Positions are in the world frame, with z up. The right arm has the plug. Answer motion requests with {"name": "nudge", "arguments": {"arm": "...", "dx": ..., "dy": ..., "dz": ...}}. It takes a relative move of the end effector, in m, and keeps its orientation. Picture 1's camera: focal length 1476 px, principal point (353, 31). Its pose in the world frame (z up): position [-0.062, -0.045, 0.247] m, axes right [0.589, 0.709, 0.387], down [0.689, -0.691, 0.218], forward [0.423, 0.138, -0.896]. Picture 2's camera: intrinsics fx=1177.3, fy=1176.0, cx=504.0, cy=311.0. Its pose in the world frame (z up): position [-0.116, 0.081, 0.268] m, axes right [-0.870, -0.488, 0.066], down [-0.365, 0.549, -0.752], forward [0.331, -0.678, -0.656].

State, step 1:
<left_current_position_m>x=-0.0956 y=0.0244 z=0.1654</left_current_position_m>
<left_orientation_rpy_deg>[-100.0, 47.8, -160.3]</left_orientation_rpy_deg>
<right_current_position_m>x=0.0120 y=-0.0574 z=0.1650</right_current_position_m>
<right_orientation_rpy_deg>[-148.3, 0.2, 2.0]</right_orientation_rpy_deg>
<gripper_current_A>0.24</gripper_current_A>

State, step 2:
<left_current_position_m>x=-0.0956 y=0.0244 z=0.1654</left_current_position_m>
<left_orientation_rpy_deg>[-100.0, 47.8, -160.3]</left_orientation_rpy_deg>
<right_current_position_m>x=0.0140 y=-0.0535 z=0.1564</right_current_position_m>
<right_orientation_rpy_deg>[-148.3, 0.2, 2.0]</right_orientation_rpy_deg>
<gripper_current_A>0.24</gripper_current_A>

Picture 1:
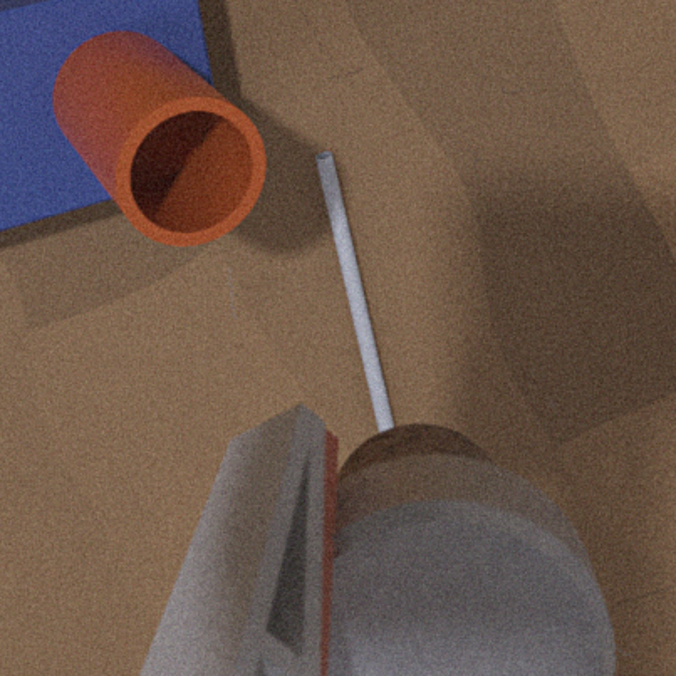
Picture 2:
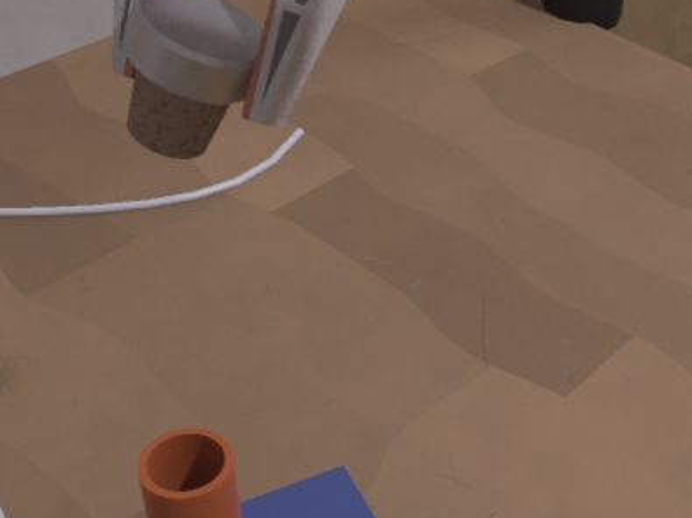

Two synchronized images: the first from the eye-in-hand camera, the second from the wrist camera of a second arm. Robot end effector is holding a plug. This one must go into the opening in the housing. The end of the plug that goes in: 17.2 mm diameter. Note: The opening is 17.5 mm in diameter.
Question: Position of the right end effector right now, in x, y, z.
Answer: x=0.0140 y=-0.0535 z=0.1564
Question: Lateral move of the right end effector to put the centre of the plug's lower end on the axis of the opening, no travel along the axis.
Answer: {"name": "nudge", "arguments": {"arm": "right", "dx": 0.0035, "dy": 0.0055, "dz": 0.0000}}
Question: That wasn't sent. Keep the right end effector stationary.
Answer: {"name": "nudge", "arguments": {"arm": "right", "dx": 0.0000, "dy": 0.0000, "dz": 0.0000}}
